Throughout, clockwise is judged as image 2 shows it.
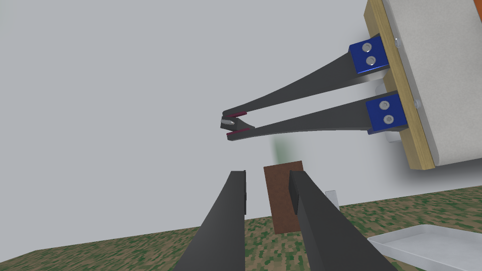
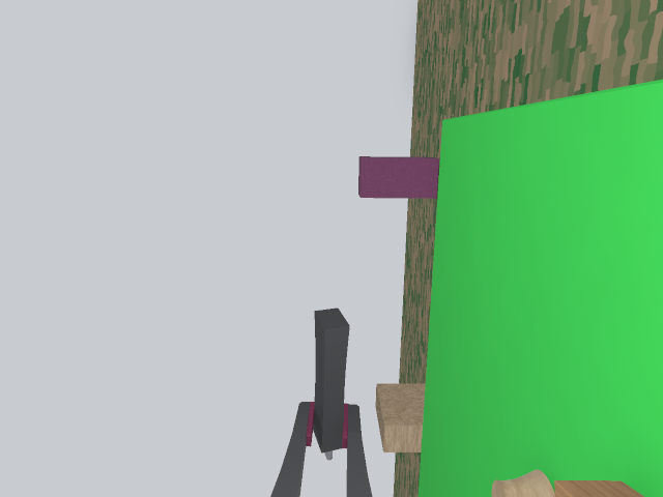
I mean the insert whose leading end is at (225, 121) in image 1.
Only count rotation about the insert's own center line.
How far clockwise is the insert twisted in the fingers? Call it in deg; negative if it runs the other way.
-20
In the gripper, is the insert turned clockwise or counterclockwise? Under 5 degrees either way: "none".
counterclockwise
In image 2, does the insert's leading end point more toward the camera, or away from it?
away
